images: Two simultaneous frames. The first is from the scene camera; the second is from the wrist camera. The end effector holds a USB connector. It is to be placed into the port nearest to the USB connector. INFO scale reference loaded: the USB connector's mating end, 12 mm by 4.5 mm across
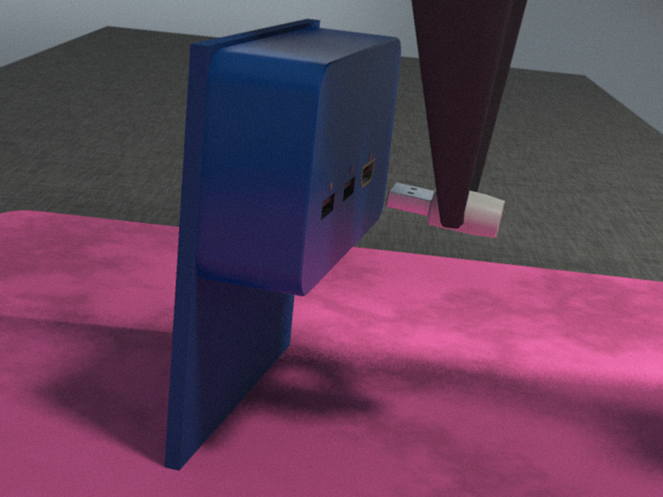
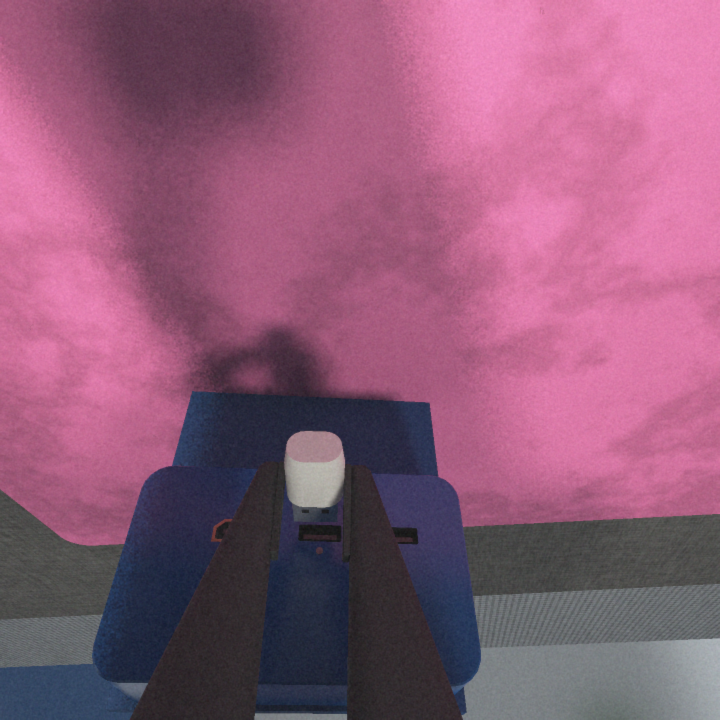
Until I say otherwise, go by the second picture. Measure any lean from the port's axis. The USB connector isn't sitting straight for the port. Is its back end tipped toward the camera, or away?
Away

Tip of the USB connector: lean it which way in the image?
Left

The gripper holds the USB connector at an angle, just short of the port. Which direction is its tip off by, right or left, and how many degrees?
Right, 2 degrees

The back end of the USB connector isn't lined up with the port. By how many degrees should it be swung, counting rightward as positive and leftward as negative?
+2°

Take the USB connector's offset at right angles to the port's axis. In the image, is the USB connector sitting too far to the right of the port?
No

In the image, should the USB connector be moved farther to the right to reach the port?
Yes

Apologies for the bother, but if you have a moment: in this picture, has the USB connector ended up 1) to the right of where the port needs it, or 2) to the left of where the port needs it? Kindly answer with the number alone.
2
